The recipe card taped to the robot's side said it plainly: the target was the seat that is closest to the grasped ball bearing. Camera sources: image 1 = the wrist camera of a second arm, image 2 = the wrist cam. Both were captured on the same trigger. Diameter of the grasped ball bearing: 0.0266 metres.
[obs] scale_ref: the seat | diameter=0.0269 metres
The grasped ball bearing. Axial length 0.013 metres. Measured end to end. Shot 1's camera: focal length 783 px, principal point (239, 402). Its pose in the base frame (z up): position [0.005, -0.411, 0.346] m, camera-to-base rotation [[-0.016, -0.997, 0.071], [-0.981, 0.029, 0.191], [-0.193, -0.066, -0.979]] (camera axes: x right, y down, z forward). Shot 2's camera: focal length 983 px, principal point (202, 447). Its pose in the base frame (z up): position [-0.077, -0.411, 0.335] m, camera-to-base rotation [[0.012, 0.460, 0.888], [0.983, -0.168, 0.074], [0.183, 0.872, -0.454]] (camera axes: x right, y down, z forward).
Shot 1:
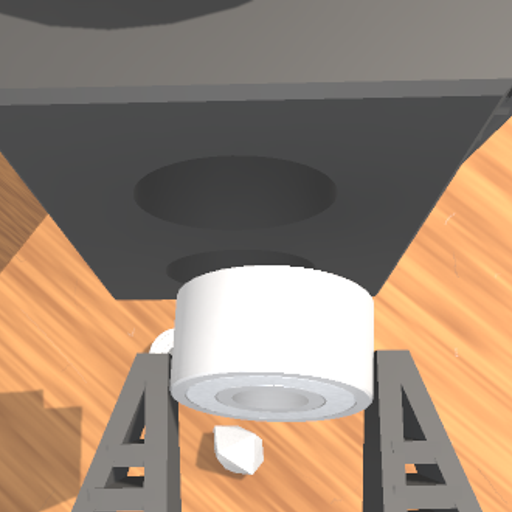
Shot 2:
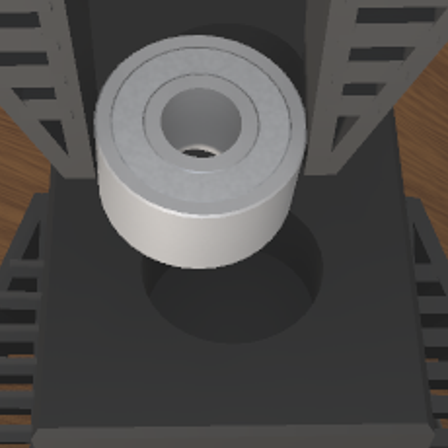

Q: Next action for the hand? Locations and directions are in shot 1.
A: Swing the grasped ball bearing's back end 3° right and 8° to the far side, pivoting on its leading end. Shift the grasped ball bearing 5.1 mm left and 4.1 mm to the near side. Then push it straight in.
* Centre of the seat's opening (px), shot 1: (235, 197)
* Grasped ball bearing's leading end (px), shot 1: (274, 306)
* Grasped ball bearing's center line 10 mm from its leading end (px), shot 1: (271, 377)
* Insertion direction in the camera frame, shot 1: [-0.01, -0.99, 0.10]
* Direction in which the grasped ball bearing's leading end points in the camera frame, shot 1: [0.05, -0.97, 0.24]
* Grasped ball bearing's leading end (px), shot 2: (196, 181)
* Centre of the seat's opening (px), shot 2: (232, 265)
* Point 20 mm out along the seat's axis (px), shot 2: (235, 172)
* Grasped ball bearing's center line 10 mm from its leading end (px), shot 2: (200, 137)
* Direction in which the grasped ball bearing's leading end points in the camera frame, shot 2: [-0.06, 0.30, 0.95]
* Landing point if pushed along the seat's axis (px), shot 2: (197, 243)
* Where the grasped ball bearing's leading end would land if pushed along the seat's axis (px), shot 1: (273, 207)

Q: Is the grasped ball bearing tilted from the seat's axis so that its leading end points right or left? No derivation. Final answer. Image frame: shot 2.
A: Left

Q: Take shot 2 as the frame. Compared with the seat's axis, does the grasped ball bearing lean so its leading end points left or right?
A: Left

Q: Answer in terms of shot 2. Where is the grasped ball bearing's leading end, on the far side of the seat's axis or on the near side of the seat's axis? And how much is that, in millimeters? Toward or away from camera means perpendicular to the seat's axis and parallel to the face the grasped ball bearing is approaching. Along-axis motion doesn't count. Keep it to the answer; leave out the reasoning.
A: Far side, 4.0 mm
